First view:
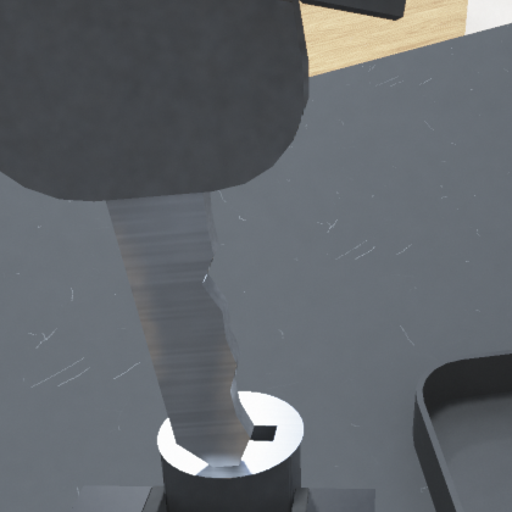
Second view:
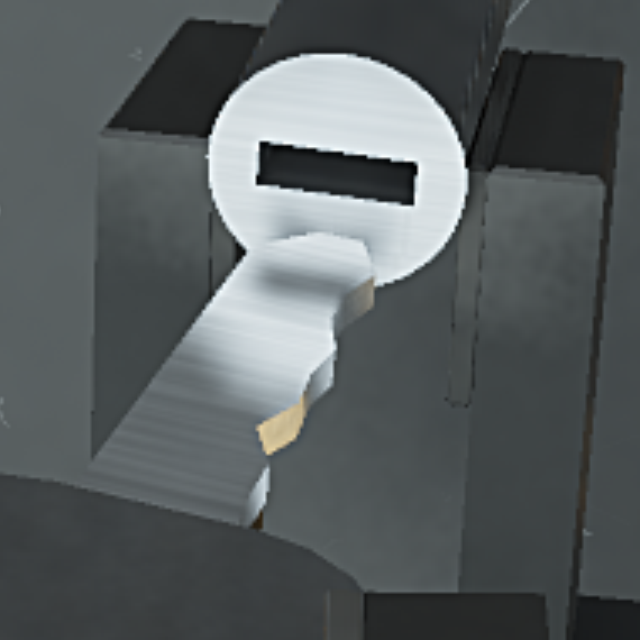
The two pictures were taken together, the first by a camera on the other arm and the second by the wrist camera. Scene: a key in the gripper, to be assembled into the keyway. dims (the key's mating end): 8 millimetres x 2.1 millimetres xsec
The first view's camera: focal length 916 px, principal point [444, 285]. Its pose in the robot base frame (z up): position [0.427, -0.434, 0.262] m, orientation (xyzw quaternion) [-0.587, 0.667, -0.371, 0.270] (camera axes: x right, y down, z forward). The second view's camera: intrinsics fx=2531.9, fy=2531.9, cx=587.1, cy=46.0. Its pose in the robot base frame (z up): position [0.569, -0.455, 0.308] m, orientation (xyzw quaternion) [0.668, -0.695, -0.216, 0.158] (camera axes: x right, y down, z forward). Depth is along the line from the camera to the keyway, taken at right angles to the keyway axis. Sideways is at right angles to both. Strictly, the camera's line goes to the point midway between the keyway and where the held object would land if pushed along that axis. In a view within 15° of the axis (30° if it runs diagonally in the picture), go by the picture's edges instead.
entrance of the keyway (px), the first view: [231, 432]
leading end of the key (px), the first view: [228, 459]
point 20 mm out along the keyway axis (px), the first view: [219, 249]
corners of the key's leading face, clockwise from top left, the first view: [217, 453], [242, 451], [238, 465], [213, 467]
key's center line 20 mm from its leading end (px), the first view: [179, 272]
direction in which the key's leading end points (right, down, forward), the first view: [0.09, 0.87, 0.48]
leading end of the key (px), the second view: [339, 253]
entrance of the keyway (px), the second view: [336, 173]
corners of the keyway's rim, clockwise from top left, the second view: [259, 140], [418, 162], [413, 206], [256, 184]
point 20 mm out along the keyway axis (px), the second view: [265, 359]
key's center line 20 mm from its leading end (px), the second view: [210, 445]
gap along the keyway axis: 0 mm
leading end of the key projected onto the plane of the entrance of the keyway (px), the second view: [340, 250]
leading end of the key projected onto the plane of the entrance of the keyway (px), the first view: [228, 462]

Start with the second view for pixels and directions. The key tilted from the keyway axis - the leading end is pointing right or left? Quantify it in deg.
7.7 degrees right

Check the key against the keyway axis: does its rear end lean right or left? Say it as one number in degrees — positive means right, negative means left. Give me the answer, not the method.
-7.7

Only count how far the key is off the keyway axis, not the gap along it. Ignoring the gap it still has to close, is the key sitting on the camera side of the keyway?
No

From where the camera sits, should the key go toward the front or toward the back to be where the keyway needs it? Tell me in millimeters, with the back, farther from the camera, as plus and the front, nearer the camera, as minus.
-4 mm

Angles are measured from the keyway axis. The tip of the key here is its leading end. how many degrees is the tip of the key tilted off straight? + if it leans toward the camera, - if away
+3.0°

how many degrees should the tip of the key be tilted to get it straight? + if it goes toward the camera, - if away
-3.0°

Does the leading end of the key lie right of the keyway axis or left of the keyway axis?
right

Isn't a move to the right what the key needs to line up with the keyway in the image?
No
